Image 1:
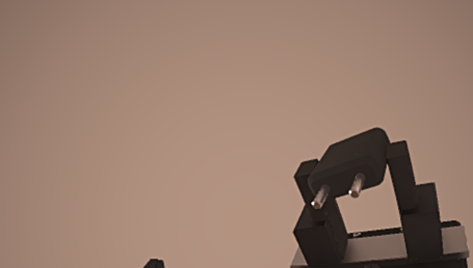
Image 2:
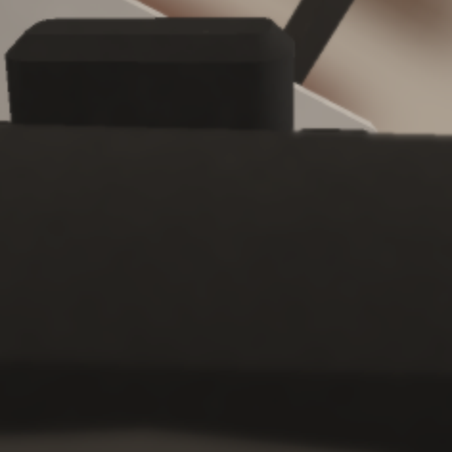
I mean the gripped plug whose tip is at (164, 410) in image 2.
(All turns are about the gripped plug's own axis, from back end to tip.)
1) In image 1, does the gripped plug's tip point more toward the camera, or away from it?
toward
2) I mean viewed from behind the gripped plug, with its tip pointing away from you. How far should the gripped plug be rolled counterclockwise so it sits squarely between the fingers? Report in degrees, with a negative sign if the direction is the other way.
+9
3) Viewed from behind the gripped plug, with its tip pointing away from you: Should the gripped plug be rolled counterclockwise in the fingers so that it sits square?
yes
